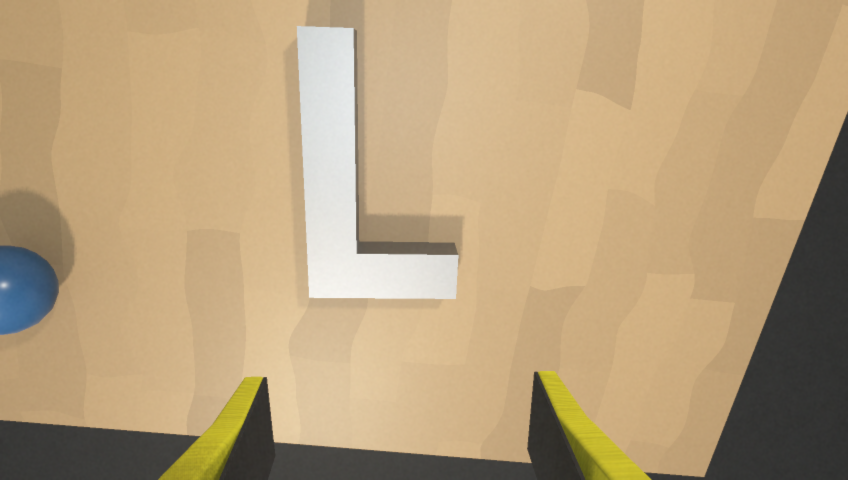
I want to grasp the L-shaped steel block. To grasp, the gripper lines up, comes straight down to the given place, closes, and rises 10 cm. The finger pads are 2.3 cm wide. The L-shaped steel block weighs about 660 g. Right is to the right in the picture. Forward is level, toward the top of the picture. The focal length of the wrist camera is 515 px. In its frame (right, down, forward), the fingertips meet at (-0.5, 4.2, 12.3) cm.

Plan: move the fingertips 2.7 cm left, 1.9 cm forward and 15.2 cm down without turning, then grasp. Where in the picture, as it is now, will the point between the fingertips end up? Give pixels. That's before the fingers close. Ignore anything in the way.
(347, 190)

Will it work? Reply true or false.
true
